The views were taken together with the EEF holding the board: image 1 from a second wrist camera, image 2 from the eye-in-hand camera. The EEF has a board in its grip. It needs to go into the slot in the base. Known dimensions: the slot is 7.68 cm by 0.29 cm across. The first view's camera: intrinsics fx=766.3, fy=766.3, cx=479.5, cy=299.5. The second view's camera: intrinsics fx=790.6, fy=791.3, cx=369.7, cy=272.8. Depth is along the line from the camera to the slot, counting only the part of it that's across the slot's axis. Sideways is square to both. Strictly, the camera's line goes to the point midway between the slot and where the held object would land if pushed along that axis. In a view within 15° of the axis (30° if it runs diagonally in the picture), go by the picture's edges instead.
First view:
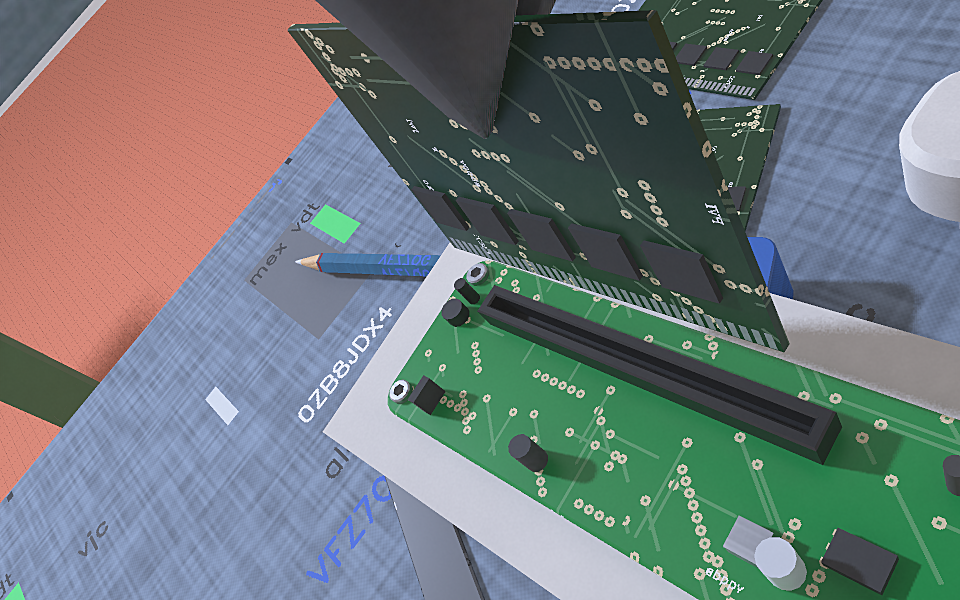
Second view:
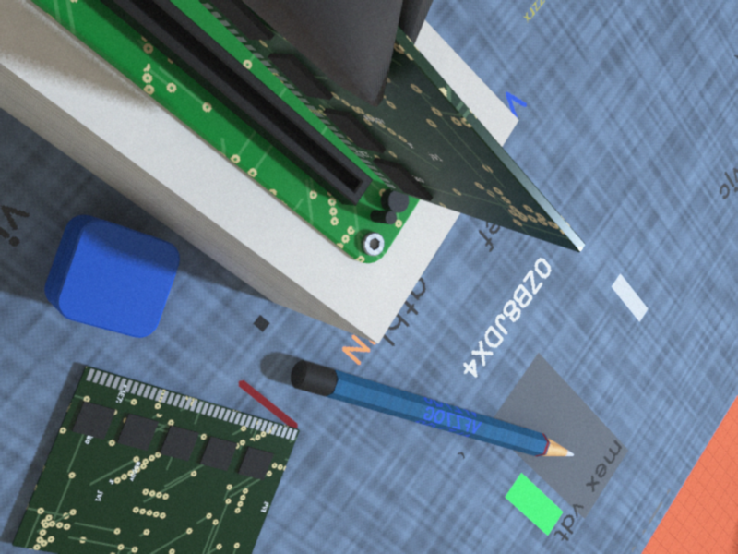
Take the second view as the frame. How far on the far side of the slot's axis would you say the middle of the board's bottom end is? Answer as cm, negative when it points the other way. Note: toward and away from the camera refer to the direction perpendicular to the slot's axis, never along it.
-0.2
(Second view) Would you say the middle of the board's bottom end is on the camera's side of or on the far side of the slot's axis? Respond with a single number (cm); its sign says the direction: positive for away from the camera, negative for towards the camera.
-0.2
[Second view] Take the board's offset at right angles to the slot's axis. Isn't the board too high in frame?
Yes
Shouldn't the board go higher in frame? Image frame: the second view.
No
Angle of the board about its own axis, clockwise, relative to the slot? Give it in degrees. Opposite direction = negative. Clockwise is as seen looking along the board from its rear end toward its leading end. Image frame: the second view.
+1.2
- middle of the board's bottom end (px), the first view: (588, 286)
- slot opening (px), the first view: (625, 352)
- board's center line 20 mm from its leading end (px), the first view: (539, 209)
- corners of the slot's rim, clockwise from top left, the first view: (496, 295), (813, 416), (805, 431), (489, 305)
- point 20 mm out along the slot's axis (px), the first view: (586, 302)
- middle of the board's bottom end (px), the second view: (264, 60)
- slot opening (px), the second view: (231, 77)
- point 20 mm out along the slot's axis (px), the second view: (267, 67)
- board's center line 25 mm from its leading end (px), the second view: (324, 65)
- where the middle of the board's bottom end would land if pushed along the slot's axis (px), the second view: (219, 73)
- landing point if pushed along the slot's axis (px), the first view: (637, 351)
